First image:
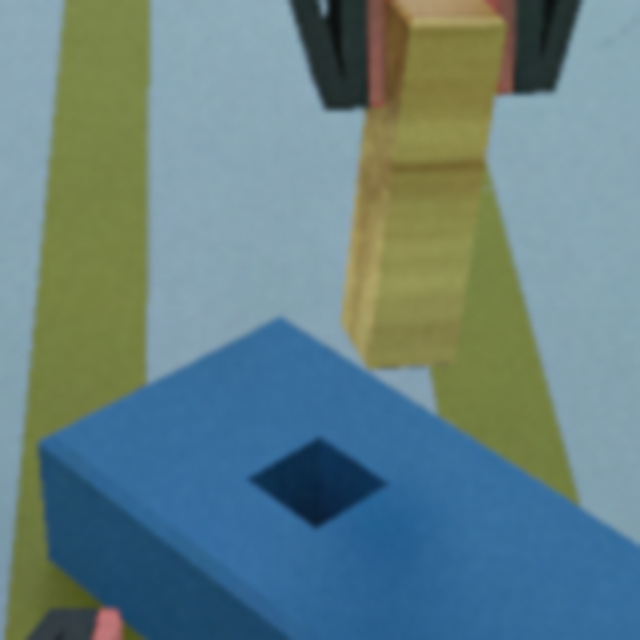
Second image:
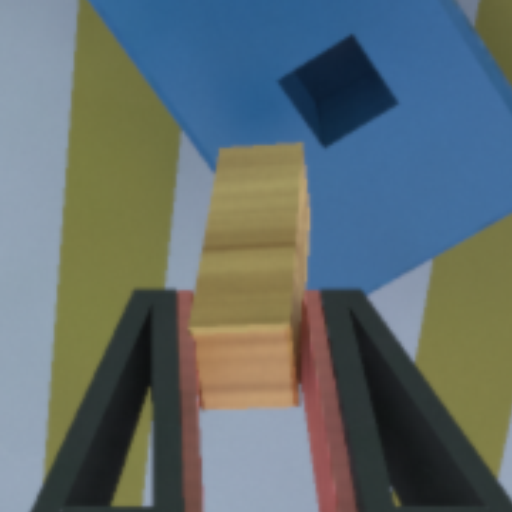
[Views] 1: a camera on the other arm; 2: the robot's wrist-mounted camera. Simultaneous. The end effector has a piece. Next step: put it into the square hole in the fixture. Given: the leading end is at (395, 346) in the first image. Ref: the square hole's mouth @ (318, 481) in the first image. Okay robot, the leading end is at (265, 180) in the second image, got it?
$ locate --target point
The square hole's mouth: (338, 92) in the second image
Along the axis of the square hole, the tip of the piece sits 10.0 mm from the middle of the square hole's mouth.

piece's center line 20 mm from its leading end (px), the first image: (424, 132)
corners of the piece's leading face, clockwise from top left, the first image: (339, 326), (423, 321), (453, 367), (366, 373)
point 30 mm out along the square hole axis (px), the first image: (326, 181)
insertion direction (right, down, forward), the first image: [-0.04, 0.78, 0.62]
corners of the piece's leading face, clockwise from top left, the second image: (220, 146), (302, 140), (310, 213), (229, 217)
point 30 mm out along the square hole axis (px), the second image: (366, 220)
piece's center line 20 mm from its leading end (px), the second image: (252, 294)
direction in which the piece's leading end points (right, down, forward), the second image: [0.12, -0.45, 0.88]
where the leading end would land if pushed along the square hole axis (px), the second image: (262, 140)
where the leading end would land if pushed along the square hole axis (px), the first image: (390, 436)
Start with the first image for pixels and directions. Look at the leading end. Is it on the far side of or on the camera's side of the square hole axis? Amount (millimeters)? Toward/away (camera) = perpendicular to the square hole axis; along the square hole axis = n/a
6.6 mm to the far side
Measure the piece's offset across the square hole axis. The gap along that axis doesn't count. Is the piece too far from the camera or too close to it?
Too far from the camera, by 6.6 mm.
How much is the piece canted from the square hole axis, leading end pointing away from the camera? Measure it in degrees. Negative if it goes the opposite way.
-6
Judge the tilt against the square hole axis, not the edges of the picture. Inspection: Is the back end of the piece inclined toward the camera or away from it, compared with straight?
The back end is inclined 6° away from the camera.
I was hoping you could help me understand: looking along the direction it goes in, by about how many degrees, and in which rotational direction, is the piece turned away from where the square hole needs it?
27° clockwise
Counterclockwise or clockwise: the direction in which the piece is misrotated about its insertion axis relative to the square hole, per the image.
clockwise
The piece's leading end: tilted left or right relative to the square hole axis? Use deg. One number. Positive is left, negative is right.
4
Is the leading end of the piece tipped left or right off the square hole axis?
left
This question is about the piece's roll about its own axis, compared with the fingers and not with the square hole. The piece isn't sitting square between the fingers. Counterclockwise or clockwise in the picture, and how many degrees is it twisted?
Counterclockwise, 8°
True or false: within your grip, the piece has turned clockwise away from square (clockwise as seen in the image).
False
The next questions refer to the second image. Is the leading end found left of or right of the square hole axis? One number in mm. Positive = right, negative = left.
-8.2
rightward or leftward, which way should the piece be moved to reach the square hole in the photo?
rightward
